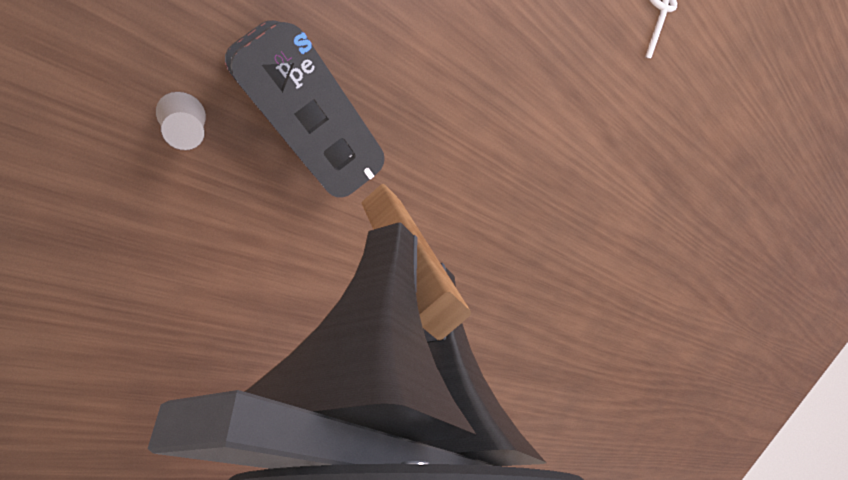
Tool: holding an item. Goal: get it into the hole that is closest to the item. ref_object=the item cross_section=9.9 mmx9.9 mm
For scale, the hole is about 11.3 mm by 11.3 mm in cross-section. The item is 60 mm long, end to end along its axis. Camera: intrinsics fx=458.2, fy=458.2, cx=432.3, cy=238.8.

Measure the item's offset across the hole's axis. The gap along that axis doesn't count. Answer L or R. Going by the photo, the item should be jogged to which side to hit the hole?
R
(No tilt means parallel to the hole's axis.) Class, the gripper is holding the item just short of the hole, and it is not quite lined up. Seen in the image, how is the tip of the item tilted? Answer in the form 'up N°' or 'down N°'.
up 3°
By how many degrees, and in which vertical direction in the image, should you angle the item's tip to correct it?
3° down
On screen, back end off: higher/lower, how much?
Lower, 3°
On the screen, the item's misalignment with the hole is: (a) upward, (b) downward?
(a) upward
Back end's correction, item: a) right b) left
a
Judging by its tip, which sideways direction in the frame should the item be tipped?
Left
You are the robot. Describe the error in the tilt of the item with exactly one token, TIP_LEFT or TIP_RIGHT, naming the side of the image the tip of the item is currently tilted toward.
TIP_RIGHT
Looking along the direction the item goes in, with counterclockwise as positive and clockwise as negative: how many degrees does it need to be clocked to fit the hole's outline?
-8°
